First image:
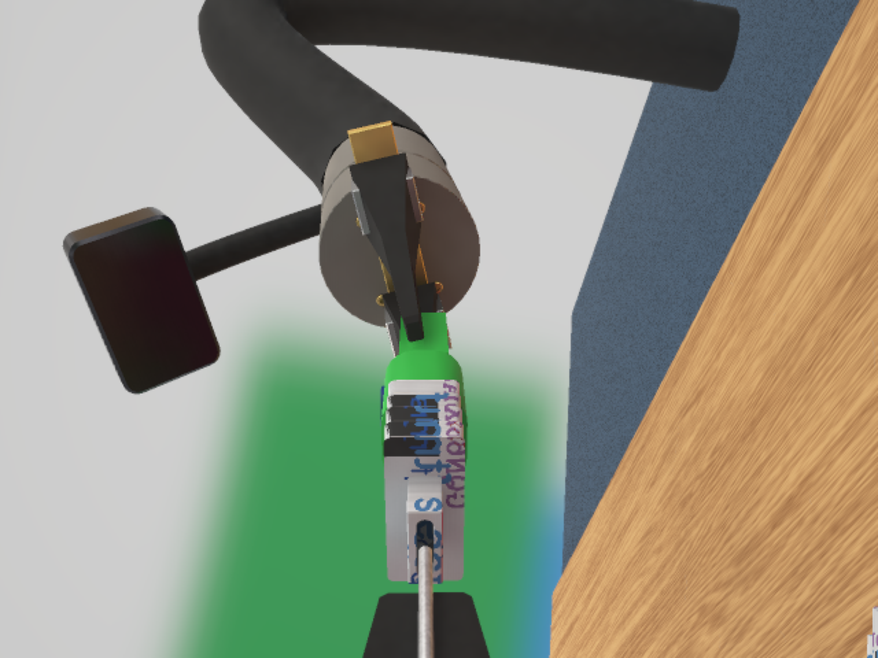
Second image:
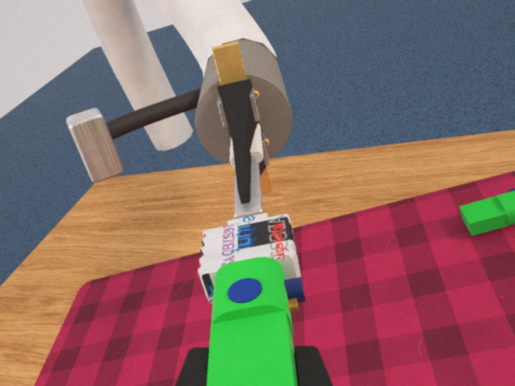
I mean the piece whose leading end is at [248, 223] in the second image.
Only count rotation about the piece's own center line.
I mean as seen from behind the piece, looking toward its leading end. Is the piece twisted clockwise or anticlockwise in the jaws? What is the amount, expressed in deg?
Anticlockwise, 12°
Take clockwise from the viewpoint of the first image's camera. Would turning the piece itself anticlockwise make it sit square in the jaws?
Yes
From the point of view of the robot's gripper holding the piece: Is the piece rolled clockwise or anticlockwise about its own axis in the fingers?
Anticlockwise
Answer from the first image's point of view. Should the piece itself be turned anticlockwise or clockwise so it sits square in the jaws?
Anticlockwise
